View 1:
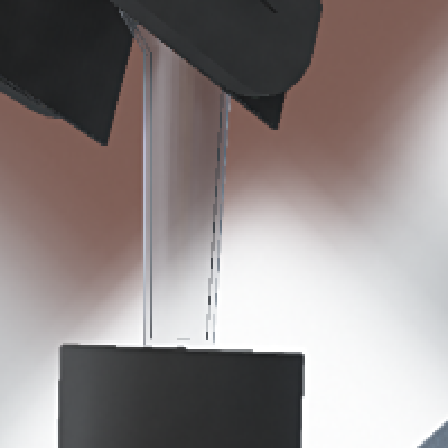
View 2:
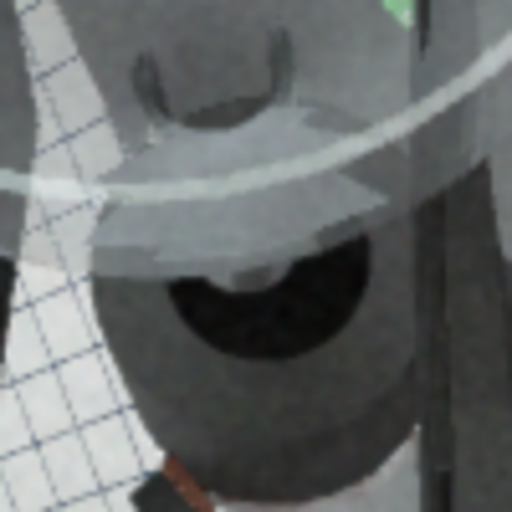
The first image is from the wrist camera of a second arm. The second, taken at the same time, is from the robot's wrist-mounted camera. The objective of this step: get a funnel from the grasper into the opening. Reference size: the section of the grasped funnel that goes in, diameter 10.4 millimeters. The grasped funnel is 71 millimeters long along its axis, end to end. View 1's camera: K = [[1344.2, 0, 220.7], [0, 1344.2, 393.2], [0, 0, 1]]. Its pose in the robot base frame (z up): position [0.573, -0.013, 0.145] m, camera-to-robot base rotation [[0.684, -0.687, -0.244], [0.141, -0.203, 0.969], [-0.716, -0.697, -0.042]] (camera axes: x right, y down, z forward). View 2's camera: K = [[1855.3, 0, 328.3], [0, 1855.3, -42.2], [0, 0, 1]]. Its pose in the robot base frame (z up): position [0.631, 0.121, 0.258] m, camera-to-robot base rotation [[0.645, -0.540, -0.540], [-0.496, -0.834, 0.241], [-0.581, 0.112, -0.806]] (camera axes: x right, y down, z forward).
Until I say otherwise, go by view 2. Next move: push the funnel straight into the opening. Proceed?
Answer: Yes. It's lined up and straight, so guide it straight in.
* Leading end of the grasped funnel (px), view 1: (178, 346)
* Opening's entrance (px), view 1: (183, 347)
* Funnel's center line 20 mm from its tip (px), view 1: (184, 176)
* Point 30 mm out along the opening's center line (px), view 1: (191, 88)
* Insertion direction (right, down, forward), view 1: [-0.03, 1.00, 0.03]
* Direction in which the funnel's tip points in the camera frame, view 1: [-0.03, 1.00, 0.03]
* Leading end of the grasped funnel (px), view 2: (245, 241)
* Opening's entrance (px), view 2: (267, 259)
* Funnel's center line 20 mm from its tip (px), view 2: (228, 149)
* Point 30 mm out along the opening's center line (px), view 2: (245, 113)
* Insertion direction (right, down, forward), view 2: [0.02, 0.46, 0.89]
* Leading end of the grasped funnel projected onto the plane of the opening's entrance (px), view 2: (245, 242)
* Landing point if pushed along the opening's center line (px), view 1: (178, 347)

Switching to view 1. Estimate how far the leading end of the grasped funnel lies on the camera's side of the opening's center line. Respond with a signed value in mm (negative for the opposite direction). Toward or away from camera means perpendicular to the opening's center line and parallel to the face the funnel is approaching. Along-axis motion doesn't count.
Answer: -2

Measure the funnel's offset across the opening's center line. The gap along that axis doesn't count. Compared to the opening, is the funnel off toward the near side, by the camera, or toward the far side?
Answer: Toward the far side, 2 mm.
